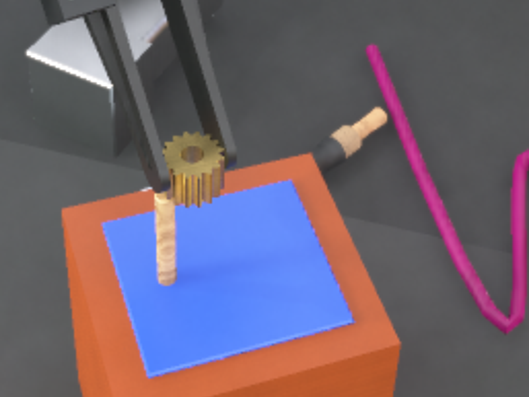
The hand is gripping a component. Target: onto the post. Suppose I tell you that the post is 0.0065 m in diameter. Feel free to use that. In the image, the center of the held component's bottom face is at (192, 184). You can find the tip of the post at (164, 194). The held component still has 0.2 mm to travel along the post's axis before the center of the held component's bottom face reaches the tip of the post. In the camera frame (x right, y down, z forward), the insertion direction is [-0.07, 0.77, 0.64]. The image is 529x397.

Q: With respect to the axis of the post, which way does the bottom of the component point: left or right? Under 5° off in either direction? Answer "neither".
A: neither

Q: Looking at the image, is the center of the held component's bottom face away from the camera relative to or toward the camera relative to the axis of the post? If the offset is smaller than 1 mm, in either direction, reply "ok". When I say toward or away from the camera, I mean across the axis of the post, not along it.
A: Away

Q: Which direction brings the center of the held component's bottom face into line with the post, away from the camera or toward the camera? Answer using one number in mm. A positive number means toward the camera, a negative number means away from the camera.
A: 3.9

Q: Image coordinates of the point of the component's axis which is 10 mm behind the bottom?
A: (192, 163)

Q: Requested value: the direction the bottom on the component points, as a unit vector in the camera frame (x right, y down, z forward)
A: [-0.07, 0.77, 0.64]

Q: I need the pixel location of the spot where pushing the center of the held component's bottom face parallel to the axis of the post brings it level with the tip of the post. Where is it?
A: (192, 184)
